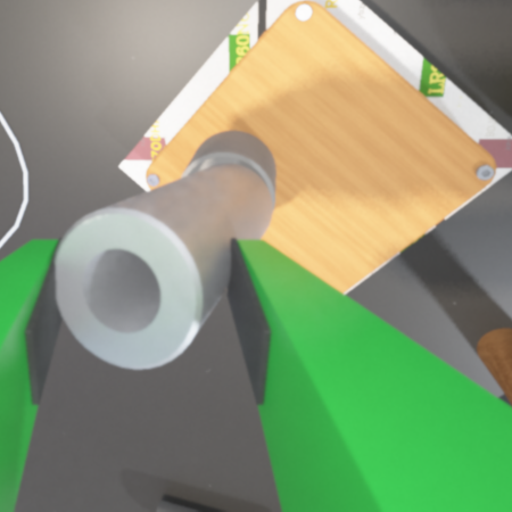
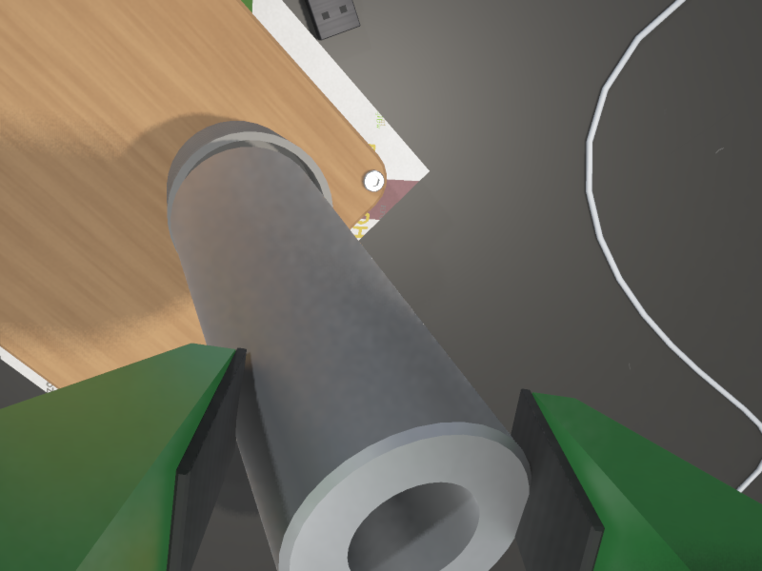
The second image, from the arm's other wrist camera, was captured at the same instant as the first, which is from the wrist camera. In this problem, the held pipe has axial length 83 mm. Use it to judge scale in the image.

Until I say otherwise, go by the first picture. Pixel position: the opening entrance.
[224, 198]
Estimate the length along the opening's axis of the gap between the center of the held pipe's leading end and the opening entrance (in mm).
5.4 mm
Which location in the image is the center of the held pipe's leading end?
[228, 206]
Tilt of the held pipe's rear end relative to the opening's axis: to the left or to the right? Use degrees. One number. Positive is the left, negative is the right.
+9.9
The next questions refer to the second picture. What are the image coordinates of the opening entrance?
[252, 215]
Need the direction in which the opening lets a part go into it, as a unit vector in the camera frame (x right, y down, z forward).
[-0.26, -0.28, 0.92]
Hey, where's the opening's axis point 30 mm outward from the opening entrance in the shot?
[272, 250]
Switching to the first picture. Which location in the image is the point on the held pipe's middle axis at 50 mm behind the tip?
[180, 243]
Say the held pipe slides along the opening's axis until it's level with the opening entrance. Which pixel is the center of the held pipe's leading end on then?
[229, 200]
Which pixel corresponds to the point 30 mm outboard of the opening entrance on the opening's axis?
[213, 238]
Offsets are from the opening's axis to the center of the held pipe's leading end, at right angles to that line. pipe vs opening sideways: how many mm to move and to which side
1.8 mm, left
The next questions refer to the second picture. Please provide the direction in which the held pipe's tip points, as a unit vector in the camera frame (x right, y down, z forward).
[-0.35, -0.48, 0.80]
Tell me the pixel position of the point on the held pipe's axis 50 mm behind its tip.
[322, 361]
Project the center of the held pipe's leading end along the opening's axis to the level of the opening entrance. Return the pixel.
[244, 213]
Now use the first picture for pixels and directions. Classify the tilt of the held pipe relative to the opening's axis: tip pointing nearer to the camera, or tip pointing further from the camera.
Further
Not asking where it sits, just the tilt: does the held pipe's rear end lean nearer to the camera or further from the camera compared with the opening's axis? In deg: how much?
Nearer, 10.3 deg
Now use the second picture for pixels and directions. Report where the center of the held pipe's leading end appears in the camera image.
[246, 218]
